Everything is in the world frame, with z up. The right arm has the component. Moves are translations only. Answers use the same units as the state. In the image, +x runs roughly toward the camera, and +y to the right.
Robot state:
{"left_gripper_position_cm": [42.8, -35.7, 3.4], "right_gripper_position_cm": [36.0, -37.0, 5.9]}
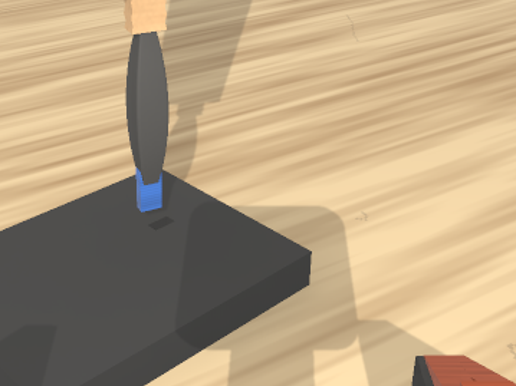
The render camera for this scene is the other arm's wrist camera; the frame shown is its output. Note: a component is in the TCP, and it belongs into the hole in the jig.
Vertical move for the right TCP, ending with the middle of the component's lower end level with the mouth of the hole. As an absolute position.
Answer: [36.0, -37.0, 5.4]
